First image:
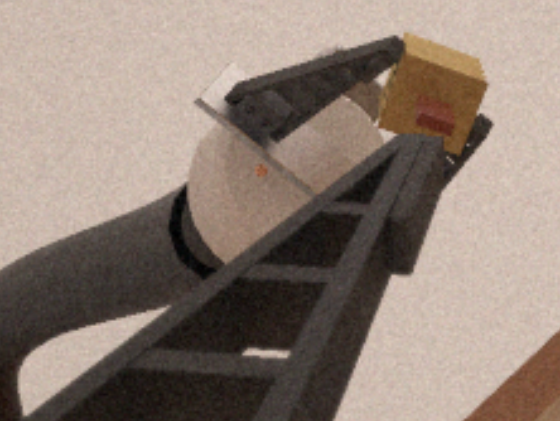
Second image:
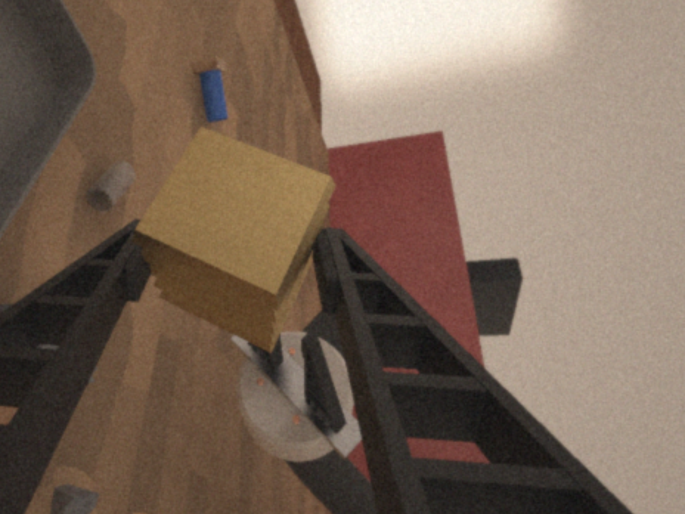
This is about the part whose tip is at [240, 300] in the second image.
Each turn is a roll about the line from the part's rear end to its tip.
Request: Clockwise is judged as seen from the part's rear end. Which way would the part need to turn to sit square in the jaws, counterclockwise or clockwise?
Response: Counterclockwise
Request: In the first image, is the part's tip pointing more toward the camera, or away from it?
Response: Toward
